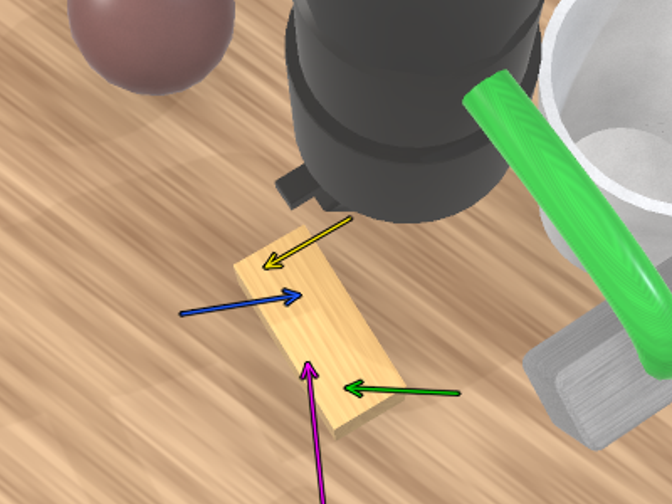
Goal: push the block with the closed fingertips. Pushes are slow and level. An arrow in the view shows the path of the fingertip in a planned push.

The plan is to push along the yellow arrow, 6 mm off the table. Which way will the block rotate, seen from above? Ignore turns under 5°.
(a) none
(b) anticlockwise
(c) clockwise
b
